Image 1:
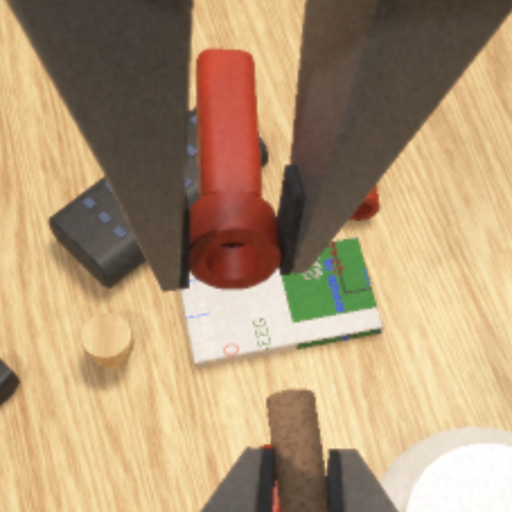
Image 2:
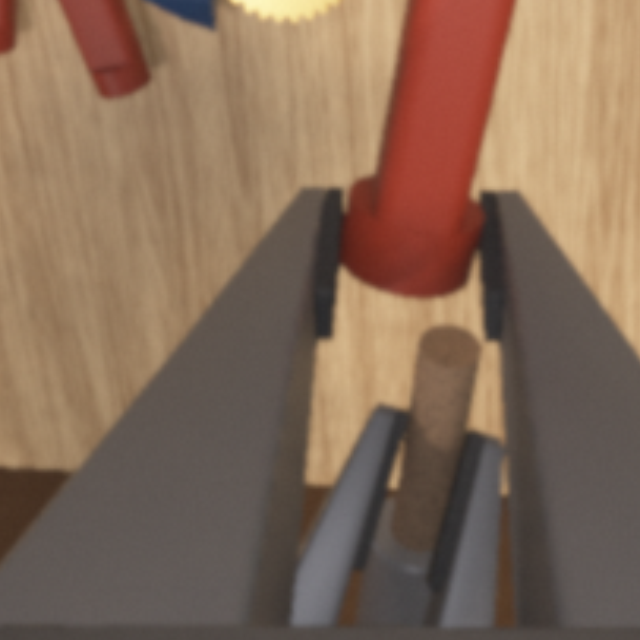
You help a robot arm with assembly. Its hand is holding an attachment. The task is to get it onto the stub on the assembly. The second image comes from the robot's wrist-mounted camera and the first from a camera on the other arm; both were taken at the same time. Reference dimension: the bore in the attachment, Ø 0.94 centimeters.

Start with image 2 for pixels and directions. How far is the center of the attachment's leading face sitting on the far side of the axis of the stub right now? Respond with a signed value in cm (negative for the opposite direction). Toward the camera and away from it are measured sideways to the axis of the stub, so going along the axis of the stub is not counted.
-1.17
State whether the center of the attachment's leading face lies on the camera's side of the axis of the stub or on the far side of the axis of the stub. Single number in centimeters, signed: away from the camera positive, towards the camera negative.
-1.17
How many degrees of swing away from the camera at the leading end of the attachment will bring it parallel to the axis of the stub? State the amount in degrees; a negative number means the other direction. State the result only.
11
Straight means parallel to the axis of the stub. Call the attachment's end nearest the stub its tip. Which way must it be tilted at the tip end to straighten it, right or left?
right
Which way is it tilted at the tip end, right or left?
left
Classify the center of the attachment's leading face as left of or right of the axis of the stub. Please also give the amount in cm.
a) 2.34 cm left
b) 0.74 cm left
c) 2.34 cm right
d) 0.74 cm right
b
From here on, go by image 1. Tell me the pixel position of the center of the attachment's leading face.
[233, 261]
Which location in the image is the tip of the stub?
[290, 398]
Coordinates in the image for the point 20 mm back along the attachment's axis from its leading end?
[228, 174]
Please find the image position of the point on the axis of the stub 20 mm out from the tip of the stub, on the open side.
[276, 295]
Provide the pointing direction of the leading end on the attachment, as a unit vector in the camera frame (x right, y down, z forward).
[0.07, 0.88, -0.46]
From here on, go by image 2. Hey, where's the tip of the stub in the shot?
[450, 345]
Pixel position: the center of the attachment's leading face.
[403, 265]
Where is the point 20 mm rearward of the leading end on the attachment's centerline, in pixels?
[436, 109]
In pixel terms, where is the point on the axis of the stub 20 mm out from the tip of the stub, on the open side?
[470, 227]
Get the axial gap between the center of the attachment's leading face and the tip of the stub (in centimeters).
2.14
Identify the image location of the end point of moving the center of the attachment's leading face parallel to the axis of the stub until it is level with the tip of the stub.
[385, 396]
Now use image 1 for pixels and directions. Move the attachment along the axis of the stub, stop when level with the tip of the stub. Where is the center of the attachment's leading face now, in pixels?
[247, 377]
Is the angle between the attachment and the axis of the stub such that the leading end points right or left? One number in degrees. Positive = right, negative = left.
-3
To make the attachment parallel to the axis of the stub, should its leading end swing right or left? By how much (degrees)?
3° right
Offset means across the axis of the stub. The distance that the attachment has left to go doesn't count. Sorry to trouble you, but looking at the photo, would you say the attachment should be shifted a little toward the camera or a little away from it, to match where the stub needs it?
away
